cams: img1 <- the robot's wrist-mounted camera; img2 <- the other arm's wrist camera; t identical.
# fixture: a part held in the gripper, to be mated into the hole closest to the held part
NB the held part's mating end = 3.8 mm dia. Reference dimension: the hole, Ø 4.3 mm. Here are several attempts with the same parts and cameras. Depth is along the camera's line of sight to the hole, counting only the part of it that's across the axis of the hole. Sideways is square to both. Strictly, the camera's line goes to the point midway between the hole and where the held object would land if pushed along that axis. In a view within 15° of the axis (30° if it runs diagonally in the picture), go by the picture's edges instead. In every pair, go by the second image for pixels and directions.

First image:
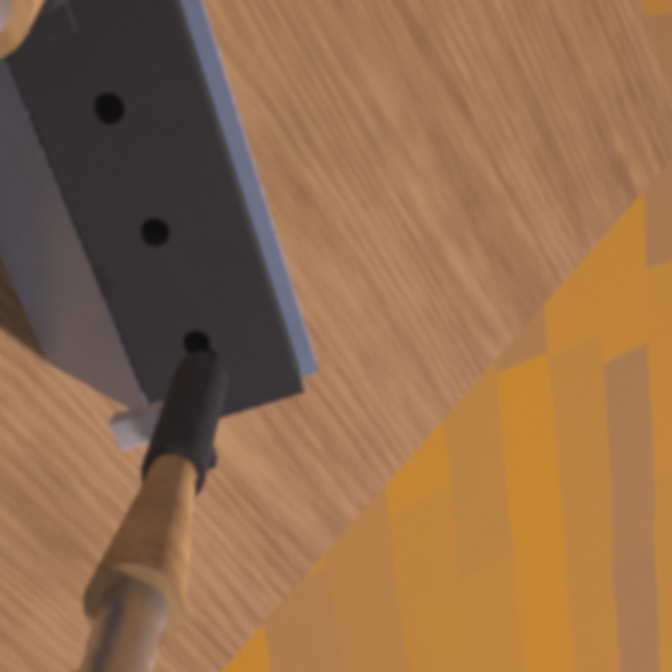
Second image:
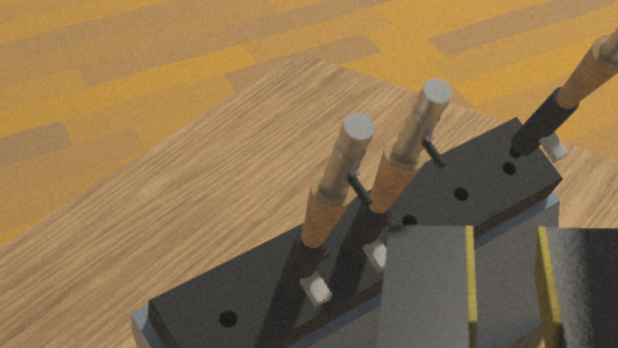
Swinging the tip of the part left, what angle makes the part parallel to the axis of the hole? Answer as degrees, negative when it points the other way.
-4
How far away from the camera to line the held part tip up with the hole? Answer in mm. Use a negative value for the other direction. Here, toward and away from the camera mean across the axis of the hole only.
-0.7
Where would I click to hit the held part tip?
(514, 152)

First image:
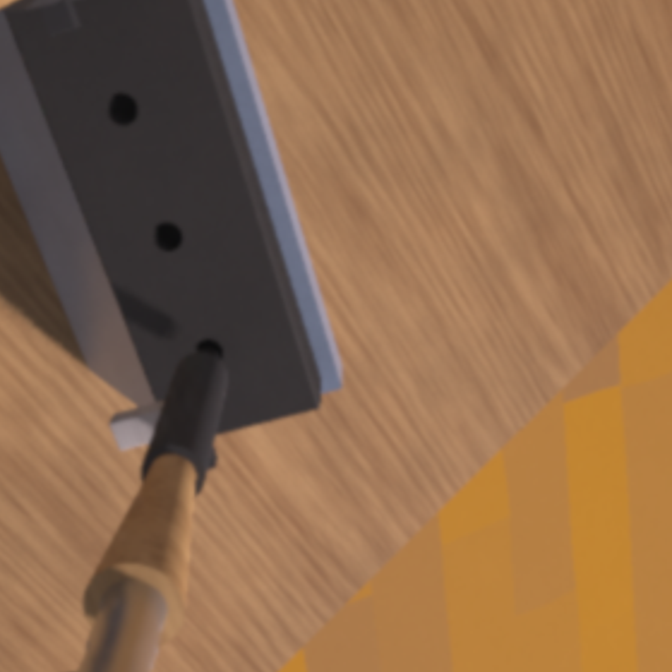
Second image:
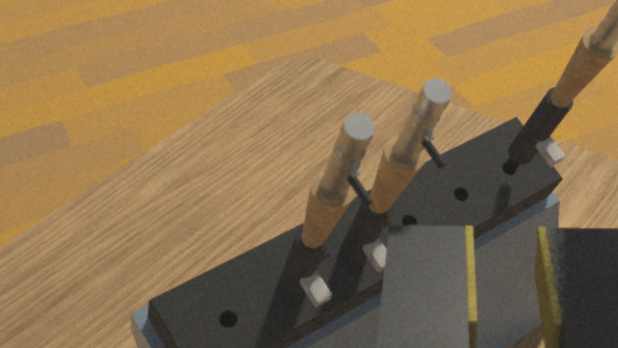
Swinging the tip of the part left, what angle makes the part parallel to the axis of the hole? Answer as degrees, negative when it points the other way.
0
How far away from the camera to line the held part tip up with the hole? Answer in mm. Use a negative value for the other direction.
0.0
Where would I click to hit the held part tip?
(512, 163)

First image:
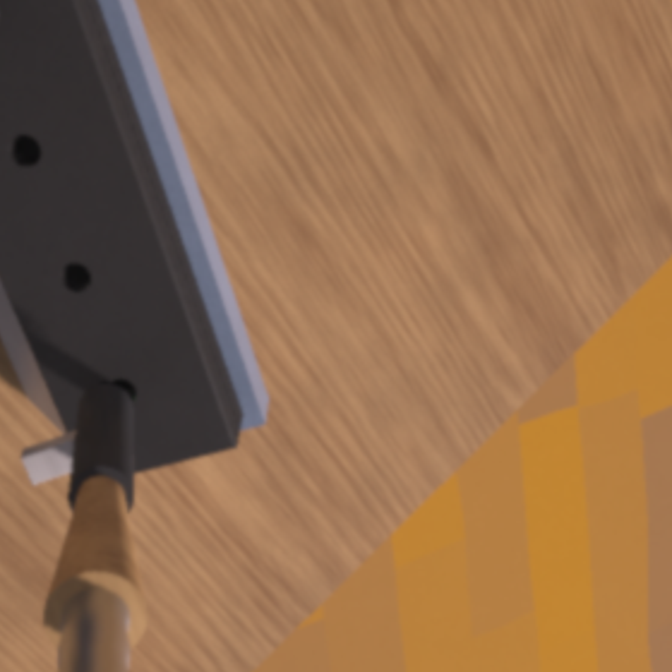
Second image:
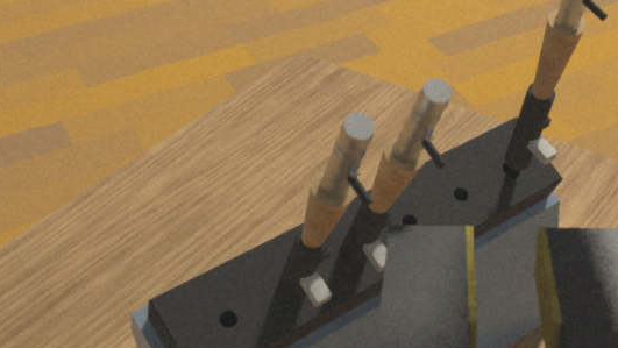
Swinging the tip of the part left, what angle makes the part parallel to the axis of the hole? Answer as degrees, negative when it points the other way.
11
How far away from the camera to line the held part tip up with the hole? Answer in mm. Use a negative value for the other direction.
1.4
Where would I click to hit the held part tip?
(512, 174)
